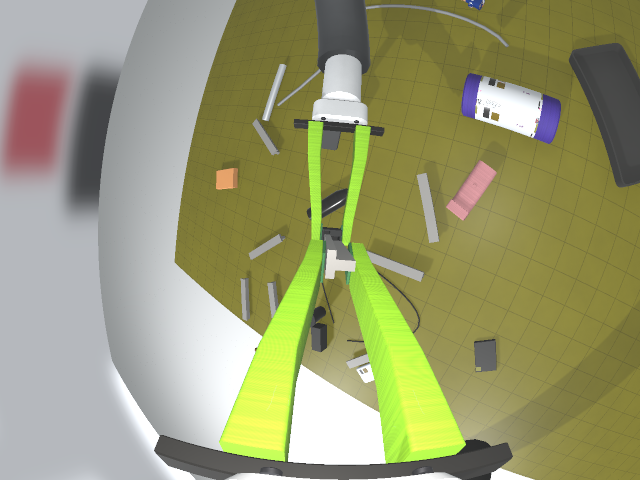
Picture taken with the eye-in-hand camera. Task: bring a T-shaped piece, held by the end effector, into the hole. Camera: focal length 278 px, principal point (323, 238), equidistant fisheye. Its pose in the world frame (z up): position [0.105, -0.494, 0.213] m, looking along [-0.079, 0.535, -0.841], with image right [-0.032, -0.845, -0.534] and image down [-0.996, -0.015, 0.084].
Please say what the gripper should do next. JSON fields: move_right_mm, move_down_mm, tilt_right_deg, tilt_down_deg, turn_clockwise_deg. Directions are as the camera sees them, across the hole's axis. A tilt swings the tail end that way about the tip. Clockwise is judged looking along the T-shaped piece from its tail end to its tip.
{"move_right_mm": 0.2, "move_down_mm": -0.2, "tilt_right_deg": 0, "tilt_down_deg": 0, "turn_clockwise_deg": 0}

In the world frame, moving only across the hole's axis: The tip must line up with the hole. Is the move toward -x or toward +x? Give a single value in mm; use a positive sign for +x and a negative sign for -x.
0.2

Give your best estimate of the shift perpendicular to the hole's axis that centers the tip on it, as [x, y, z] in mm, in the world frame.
[0.2, -0.2, -0.1]

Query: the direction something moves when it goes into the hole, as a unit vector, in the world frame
[0.01, 0.54, -0.84]

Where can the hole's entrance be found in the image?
(331, 239)

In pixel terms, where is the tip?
(332, 243)

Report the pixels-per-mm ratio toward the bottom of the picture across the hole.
1.2

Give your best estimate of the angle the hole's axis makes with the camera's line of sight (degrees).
5.8 degrees

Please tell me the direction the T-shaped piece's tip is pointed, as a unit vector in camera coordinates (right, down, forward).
[-0.01, -0.09, 1.00]

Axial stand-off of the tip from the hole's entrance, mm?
Hard to tell when looking along the axis: probably 26 to 51 mm. A look from the side would help.

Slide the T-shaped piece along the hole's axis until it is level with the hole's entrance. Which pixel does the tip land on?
(331, 239)
